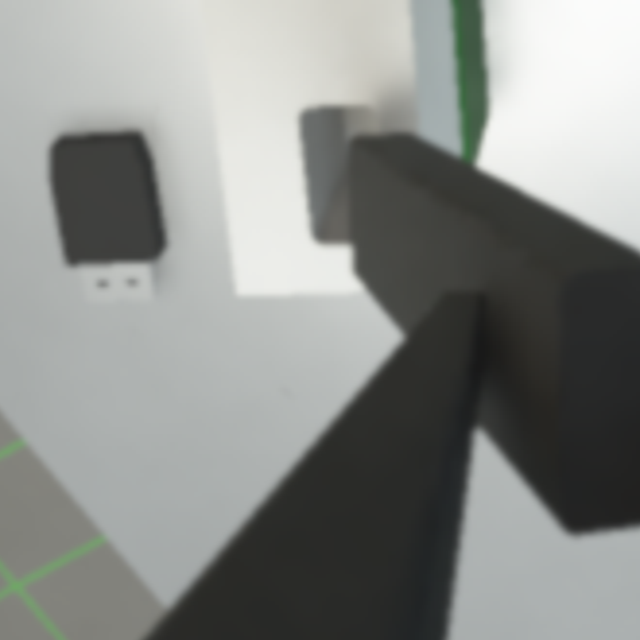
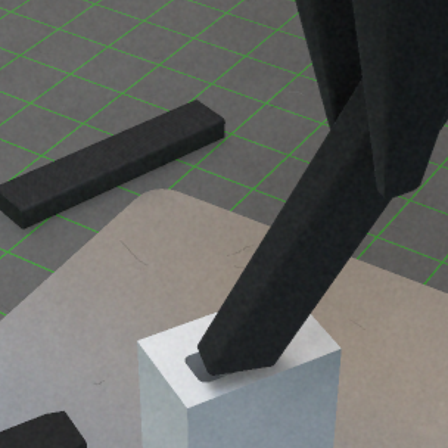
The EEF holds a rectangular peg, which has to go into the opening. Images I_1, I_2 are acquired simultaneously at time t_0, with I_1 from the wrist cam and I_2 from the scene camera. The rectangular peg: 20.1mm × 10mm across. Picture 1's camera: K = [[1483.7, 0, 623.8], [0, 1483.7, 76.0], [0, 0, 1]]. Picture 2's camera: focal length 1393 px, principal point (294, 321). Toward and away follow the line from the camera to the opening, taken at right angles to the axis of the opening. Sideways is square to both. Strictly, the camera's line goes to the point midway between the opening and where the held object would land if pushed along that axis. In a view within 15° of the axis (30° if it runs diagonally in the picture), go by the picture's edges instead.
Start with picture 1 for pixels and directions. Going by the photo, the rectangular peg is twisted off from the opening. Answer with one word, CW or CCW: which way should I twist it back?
CCW
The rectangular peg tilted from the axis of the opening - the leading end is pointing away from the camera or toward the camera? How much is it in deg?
away, 20°
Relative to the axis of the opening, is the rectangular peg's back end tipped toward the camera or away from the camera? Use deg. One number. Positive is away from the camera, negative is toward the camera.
-20
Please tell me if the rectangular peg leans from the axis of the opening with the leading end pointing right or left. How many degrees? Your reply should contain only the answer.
left, 12°
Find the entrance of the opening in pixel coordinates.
(343, 176)
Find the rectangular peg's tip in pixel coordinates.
(385, 204)
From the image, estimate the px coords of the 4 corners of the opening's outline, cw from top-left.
(295, 106), (377, 103), (389, 244), (311, 247)
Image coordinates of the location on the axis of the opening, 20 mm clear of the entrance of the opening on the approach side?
(315, 232)
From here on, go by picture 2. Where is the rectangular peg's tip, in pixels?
(235, 355)
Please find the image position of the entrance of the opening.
(228, 357)
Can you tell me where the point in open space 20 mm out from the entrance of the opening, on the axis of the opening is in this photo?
(228, 300)
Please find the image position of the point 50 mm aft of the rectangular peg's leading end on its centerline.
(312, 239)
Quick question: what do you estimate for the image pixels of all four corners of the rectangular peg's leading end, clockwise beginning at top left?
(194, 344), (262, 334), (276, 366), (208, 377)
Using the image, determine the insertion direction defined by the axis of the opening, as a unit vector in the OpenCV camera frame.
[-0.04, 0.74, 0.67]
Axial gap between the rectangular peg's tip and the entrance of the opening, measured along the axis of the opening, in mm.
7.4 mm
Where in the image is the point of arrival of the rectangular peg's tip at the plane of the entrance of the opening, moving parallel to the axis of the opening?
(235, 375)
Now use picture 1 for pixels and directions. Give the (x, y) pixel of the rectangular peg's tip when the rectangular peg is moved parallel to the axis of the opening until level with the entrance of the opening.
(393, 185)
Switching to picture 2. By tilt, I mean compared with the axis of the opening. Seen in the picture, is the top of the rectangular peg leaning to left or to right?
right
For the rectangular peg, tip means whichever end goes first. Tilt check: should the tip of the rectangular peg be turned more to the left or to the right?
right
